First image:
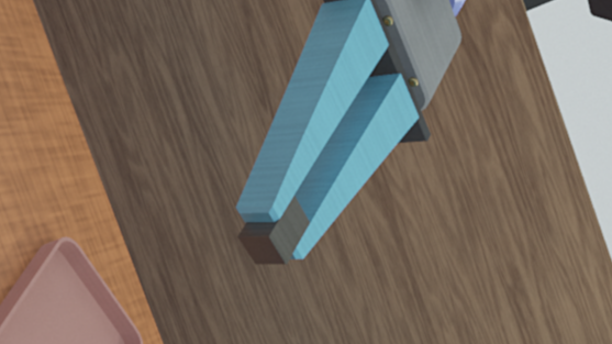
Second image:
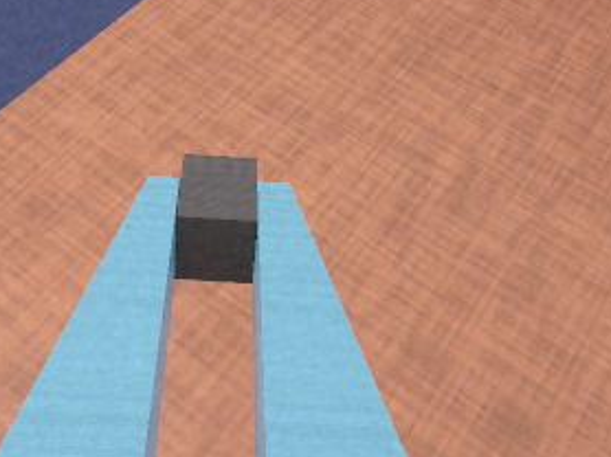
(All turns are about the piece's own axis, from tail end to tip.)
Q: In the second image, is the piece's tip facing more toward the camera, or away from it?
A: away

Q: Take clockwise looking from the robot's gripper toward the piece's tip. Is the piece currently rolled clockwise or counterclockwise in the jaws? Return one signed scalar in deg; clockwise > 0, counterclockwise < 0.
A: 1

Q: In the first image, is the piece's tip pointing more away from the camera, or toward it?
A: toward
